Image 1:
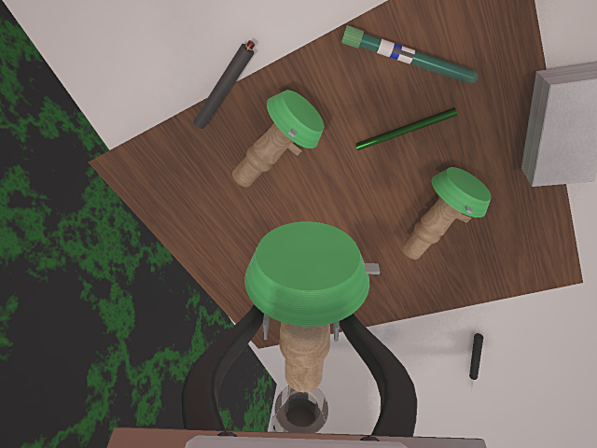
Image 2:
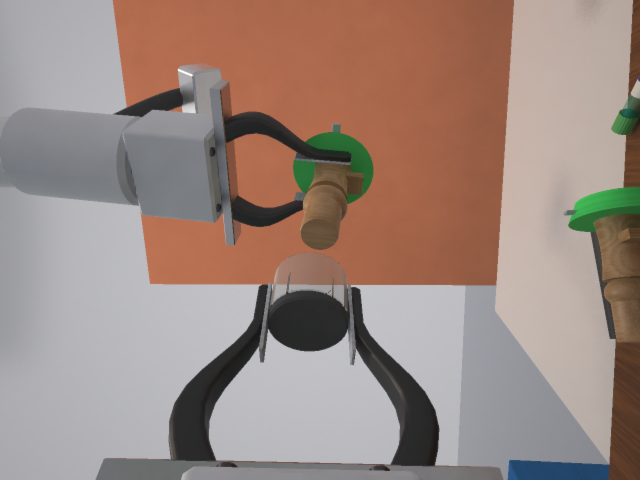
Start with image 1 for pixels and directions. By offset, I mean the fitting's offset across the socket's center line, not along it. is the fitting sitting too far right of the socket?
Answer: no

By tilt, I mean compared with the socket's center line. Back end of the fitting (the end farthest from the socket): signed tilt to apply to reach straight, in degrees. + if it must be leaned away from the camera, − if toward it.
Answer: -5°

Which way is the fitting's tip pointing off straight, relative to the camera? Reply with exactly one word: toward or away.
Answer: toward

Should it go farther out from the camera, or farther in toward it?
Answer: Farther in toward the camera, 2.1 mm.

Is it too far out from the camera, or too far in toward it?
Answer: Too far out from the camera, 2.1 mm.

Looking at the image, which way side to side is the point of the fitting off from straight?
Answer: Right

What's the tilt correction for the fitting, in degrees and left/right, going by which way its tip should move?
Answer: 2° left
